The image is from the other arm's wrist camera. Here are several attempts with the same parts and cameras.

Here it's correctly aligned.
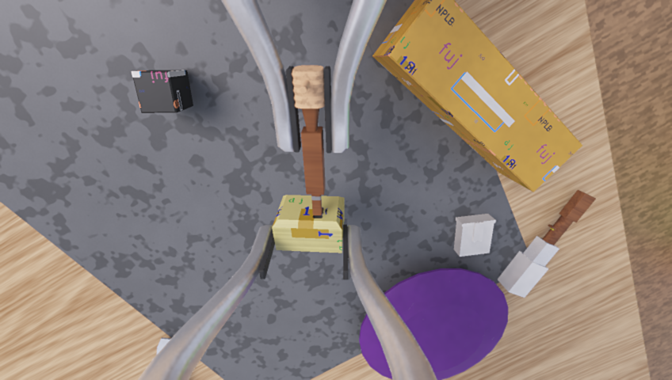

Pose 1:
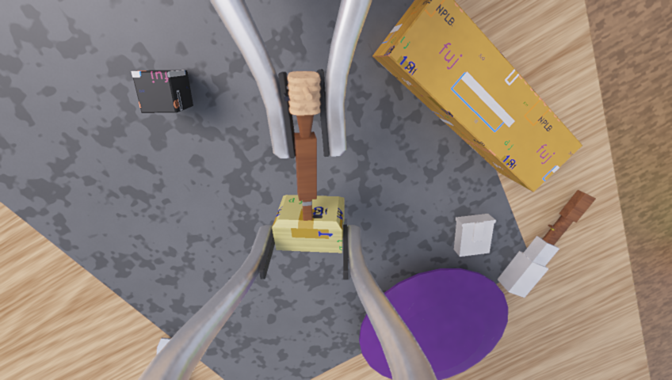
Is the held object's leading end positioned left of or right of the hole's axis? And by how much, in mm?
left, 4.4 mm
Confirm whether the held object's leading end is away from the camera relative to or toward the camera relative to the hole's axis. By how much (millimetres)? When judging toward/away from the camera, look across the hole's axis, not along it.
toward, 1.4 mm
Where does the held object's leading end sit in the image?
(307, 219)
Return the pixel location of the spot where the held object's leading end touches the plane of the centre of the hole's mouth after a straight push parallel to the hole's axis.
(307, 219)

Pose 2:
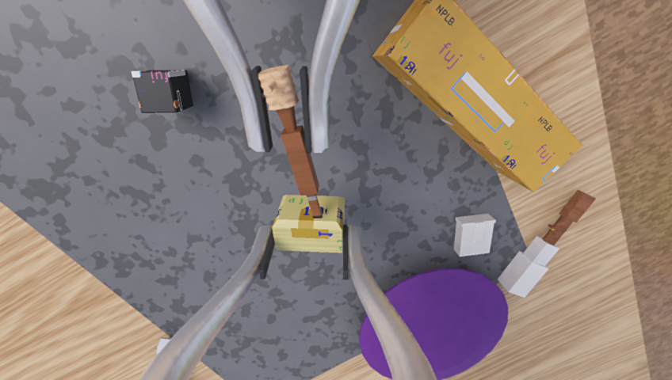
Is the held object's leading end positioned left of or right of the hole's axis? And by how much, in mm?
left, 0.2 mm
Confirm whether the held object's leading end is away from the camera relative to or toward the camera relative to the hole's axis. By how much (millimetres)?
toward, 1.1 mm
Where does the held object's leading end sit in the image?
(317, 214)
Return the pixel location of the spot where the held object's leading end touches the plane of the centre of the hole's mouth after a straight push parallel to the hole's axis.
(317, 218)

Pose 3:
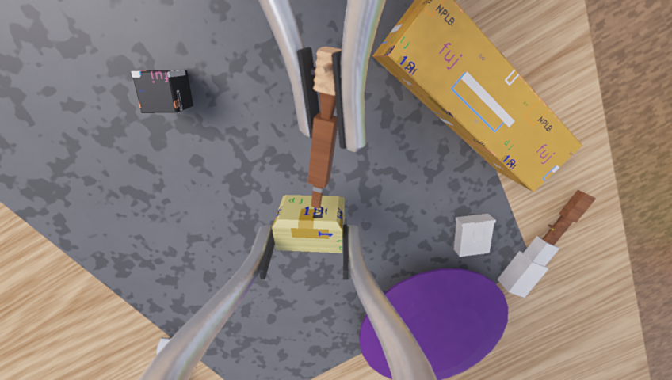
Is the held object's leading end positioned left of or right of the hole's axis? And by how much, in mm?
left, 0.5 mm
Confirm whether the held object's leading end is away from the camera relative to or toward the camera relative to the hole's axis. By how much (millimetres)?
toward, 2.6 mm
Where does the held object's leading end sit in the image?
(315, 206)
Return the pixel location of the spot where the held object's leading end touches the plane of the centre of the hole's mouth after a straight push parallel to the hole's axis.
(316, 220)

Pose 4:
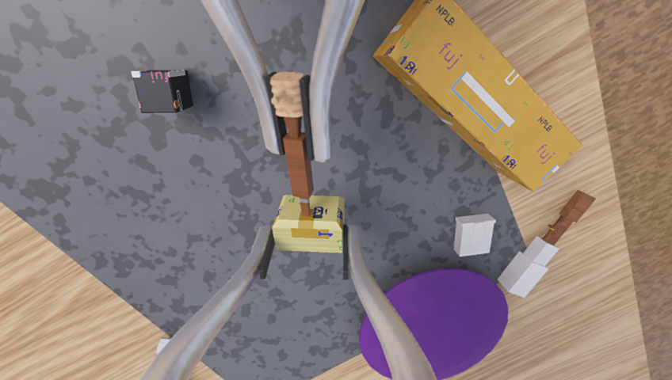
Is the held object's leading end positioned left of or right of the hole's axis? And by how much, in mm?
left, 4.7 mm
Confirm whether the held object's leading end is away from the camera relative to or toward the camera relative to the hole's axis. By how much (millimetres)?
away, 1.5 mm
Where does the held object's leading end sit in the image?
(306, 214)
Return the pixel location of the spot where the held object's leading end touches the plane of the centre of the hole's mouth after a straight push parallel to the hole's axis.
(306, 215)

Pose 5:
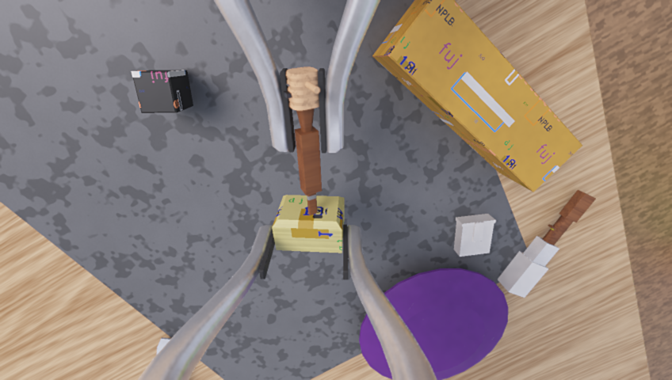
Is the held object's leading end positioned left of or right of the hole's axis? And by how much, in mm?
left, 1.9 mm
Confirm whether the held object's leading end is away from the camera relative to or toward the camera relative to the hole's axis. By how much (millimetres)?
away, 2.2 mm
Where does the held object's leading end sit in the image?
(312, 212)
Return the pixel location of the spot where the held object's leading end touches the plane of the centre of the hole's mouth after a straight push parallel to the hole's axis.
(313, 213)

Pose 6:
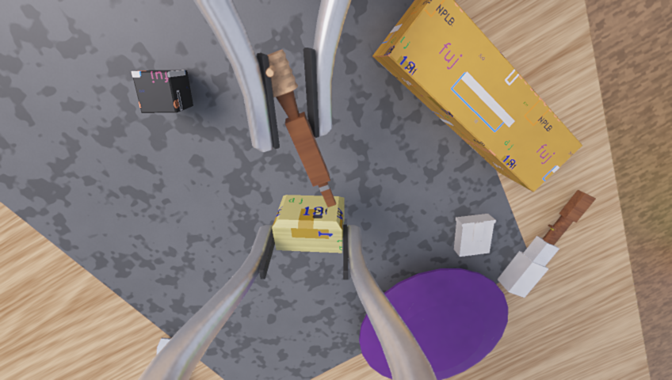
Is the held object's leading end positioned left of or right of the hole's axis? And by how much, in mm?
right, 6.1 mm
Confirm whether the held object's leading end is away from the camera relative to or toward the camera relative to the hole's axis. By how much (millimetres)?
toward, 3.0 mm
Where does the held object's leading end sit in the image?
(331, 205)
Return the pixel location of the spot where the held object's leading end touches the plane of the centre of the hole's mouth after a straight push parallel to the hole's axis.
(332, 220)

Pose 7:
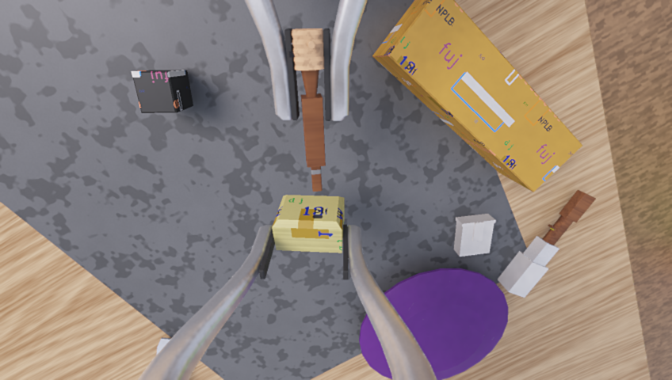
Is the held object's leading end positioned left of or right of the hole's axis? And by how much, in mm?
right, 0.6 mm
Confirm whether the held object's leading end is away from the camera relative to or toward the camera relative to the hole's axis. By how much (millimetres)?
away, 3.2 mm
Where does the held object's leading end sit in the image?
(317, 190)
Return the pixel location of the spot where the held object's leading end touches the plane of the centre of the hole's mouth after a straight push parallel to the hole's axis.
(318, 211)
